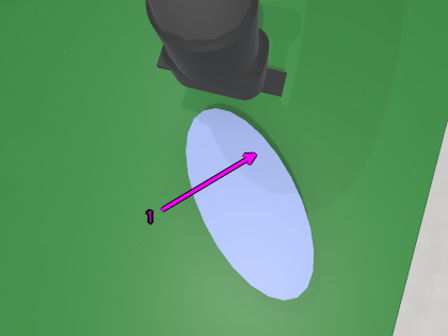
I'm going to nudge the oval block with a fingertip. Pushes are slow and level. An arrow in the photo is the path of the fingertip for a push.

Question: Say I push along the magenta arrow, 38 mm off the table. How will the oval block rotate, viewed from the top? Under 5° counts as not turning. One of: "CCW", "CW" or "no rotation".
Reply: CW
